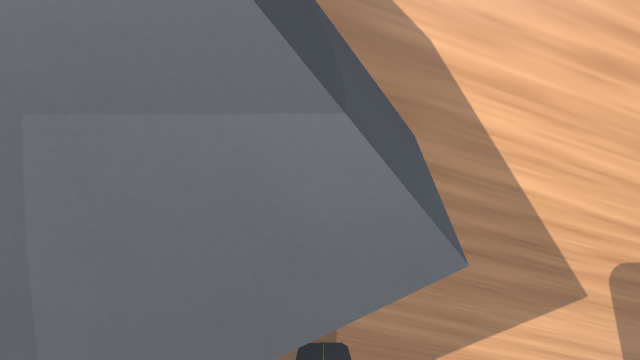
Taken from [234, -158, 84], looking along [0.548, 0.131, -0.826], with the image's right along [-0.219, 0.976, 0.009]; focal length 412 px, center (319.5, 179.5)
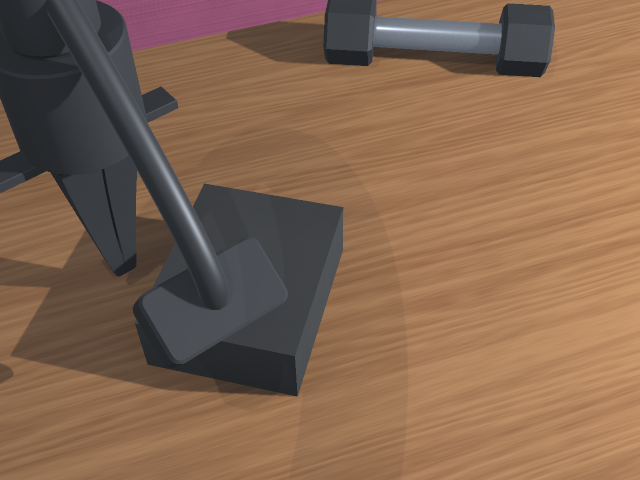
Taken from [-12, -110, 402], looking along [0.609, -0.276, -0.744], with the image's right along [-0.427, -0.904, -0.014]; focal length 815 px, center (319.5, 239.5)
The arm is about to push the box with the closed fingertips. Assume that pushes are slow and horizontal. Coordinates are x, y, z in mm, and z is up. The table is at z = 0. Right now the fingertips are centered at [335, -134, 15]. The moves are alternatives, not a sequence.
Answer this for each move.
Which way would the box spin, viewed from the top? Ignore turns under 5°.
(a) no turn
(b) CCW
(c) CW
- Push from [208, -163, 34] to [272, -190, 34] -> a
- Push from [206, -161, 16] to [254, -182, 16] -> a
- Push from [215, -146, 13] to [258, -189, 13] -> b
